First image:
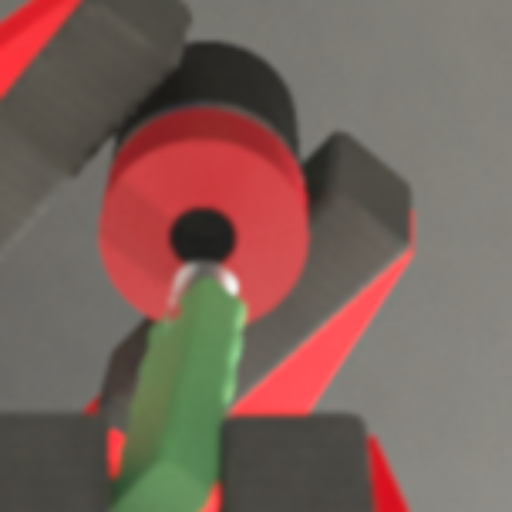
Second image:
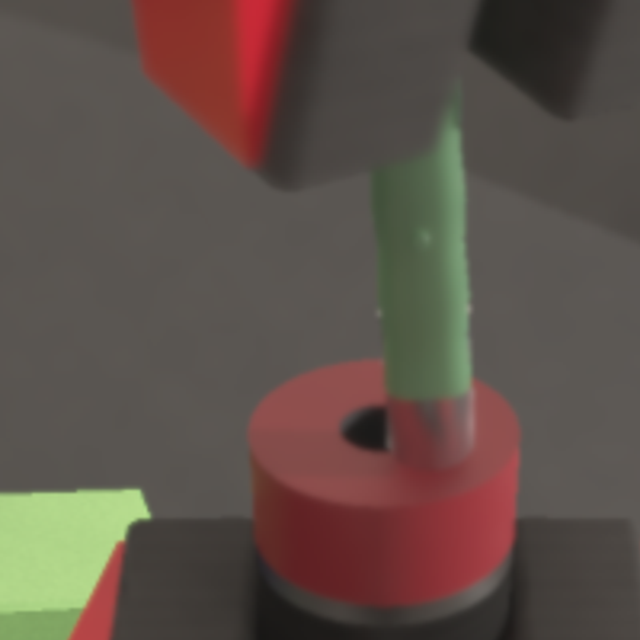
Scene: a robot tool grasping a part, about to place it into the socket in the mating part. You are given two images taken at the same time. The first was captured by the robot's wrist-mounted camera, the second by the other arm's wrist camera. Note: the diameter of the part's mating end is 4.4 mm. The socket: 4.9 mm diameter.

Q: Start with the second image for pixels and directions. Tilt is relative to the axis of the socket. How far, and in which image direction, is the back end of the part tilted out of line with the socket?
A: 3° to the left

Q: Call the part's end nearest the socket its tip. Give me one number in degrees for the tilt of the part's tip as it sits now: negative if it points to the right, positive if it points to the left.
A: -3°

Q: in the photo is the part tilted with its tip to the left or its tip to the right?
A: right

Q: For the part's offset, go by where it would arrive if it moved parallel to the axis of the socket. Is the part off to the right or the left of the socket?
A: It's off to the right.

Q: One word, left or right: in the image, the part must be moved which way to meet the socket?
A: left

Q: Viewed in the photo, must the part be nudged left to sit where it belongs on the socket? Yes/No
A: Yes

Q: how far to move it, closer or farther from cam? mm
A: farther, 2.6 mm

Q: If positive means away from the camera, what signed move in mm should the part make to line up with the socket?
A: +2.6 mm

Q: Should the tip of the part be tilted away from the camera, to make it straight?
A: No
